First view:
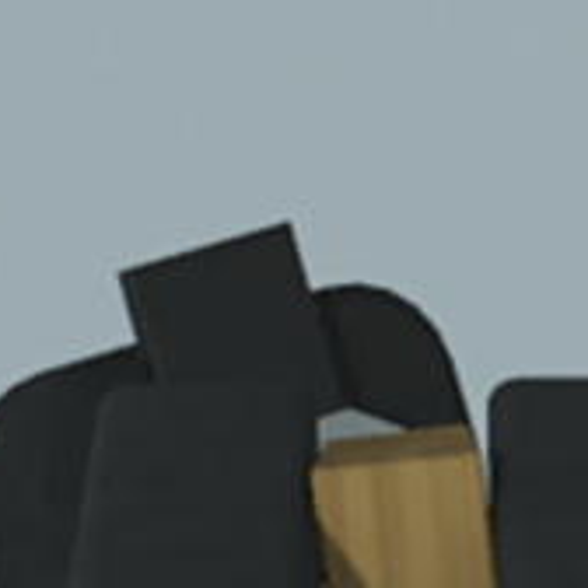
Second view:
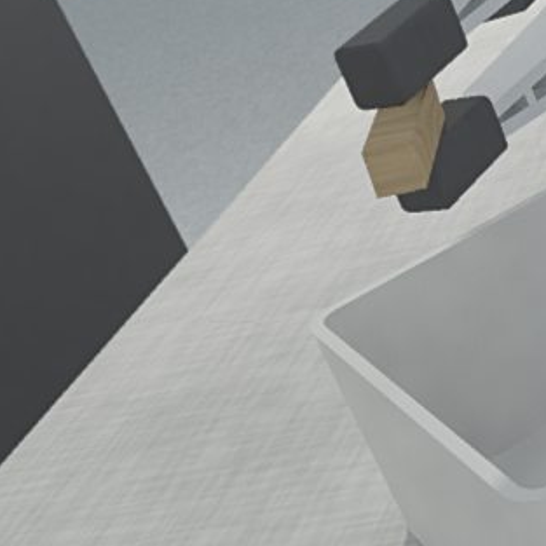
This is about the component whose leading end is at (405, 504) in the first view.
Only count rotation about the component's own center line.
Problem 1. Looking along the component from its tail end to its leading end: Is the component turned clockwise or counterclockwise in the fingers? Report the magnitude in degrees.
5° counterclockwise

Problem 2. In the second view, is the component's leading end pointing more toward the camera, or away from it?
toward

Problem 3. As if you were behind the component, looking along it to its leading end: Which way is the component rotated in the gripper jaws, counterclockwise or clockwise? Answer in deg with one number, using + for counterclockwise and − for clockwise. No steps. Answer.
5
